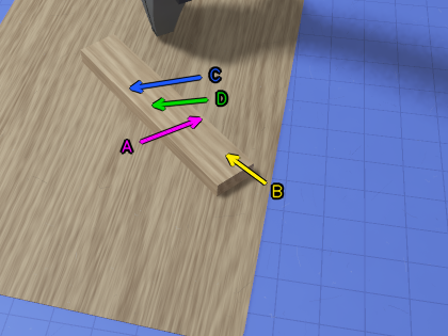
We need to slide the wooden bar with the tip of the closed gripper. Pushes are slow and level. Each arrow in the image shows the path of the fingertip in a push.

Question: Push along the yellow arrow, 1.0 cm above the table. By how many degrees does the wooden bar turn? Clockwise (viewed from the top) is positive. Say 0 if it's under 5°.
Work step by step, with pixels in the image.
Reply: The push goes from [264, 182] to [228, 156].
In the image, it goes mostly left.
The center of mass is at [160, 108].
The push's line passes through the center of mass.
Pushing left, through the center of mass, slides it with almost no turn.
Answer: 0
